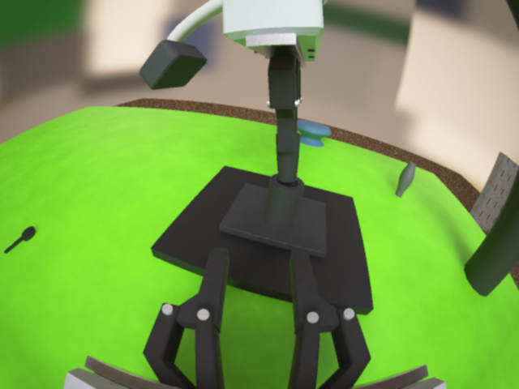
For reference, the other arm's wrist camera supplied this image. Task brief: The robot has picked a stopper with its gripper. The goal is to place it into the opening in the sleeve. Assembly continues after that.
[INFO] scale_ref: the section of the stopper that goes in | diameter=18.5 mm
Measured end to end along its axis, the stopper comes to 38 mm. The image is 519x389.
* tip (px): (287, 178)
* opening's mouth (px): (287, 181)
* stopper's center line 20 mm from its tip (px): (287, 156)
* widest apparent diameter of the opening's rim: 22 px
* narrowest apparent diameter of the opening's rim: 10 px
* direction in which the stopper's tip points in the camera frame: [0.04, 0.87, 0.50]
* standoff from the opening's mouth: 3 mm
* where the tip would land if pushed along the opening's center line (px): (286, 181)
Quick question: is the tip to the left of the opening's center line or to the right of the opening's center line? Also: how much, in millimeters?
left, 1 mm
